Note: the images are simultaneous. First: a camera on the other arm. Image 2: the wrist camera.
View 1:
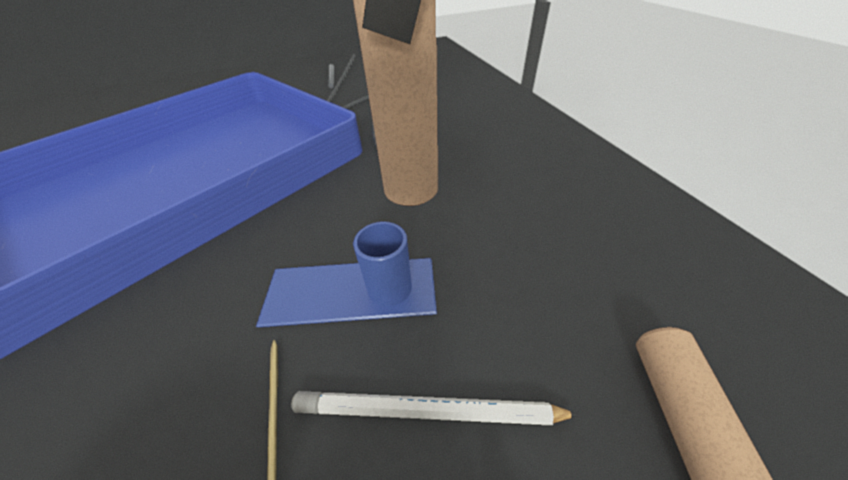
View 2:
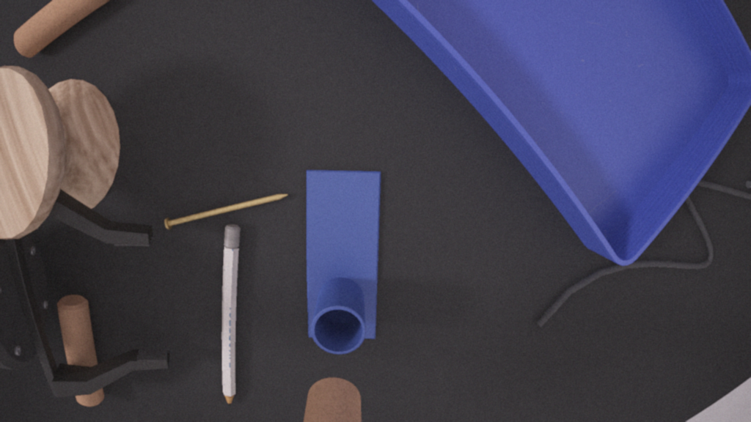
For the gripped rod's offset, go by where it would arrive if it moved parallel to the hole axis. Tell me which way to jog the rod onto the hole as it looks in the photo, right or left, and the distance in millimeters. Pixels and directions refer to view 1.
Left, 15.1 millimeters

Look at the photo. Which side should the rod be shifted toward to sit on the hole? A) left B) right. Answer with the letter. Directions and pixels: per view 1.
A
